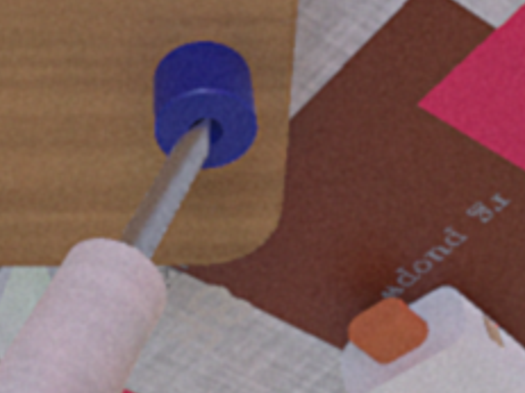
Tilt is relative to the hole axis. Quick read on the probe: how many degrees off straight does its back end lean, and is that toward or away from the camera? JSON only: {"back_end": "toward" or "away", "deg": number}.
{"back_end": "toward", "deg": 4}
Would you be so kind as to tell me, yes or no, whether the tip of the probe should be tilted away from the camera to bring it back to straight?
No
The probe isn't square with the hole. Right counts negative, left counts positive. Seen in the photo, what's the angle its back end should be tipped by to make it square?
-21°
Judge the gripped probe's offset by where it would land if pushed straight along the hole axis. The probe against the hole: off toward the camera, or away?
toward the camera
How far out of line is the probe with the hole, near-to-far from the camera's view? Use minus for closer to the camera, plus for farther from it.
-3.4 mm
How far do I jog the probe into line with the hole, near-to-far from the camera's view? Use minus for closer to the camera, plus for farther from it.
+3.4 mm
